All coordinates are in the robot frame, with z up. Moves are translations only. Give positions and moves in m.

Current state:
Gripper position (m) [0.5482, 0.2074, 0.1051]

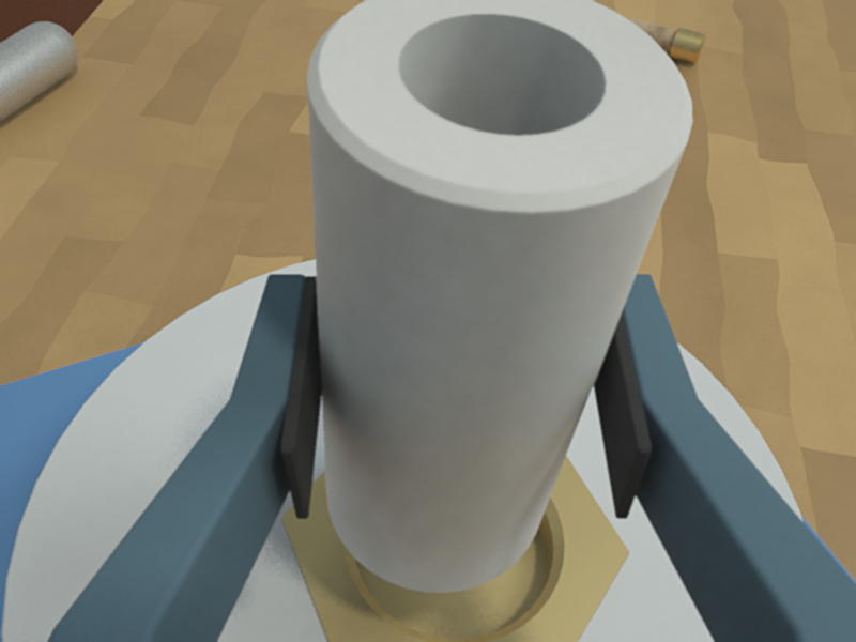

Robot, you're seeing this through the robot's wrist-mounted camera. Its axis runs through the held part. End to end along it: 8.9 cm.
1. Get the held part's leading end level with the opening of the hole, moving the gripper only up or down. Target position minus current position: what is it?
[0.0000, 0.0000, -0.0250]
